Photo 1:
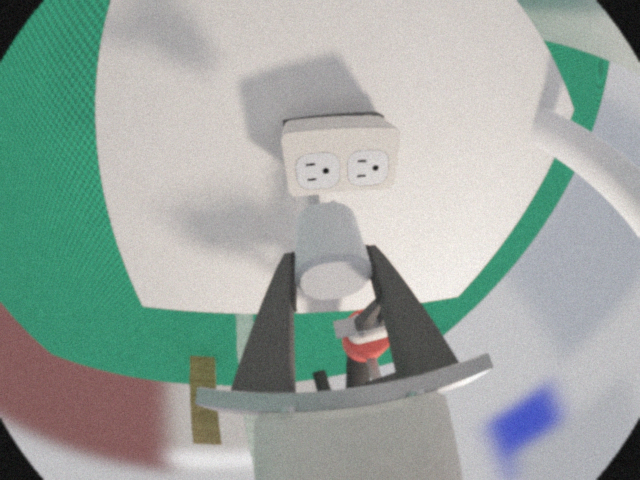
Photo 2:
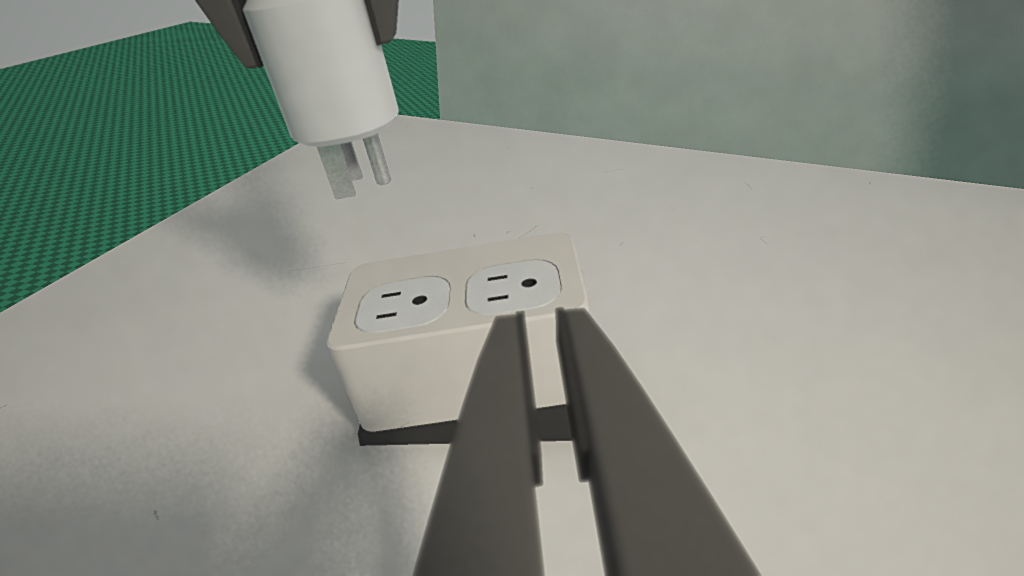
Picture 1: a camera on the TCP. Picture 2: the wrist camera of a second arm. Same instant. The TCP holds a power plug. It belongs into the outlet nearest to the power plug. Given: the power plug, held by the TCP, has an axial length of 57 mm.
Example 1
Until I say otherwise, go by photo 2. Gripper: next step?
It's lined up and straight, so push it straight in.
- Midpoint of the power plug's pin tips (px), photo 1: (323, 204)
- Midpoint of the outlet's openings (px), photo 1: (318, 171)
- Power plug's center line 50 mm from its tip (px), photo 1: (332, 269)
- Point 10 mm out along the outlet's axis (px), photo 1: (318, 177)
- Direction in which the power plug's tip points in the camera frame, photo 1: [-0.07, -0.67, 0.74]
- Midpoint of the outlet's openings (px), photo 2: (403, 302)
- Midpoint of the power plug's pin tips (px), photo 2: (365, 185)
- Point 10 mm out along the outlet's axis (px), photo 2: (395, 279)
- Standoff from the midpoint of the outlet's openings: 45 mm
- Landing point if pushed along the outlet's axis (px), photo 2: (403, 302)
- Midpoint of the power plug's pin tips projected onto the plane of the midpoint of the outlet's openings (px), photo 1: (318, 171)
